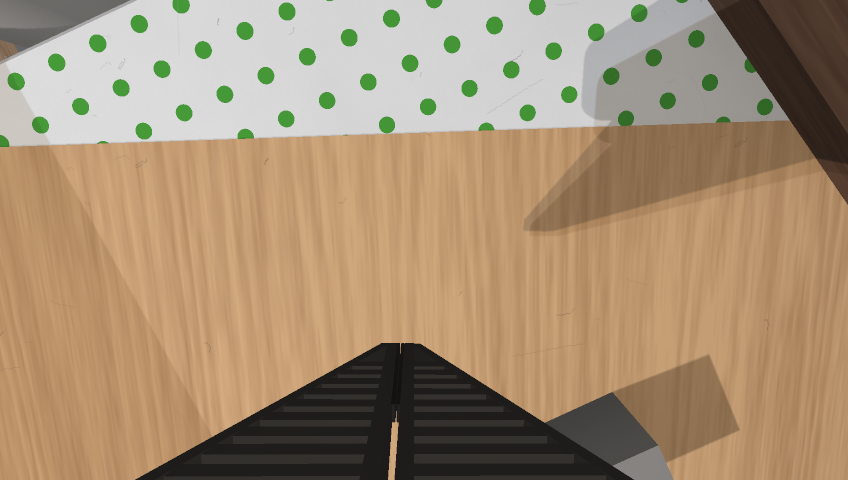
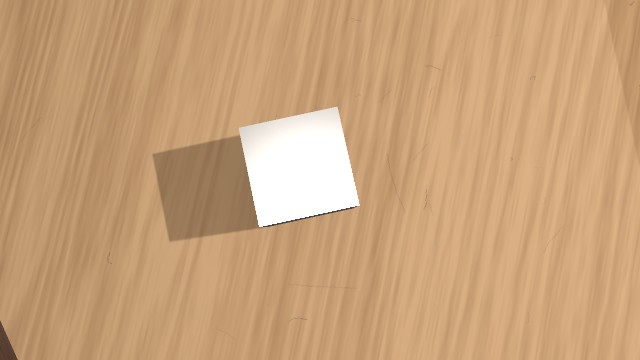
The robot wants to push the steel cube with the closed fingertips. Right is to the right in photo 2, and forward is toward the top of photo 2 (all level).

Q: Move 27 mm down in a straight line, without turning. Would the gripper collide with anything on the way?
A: No
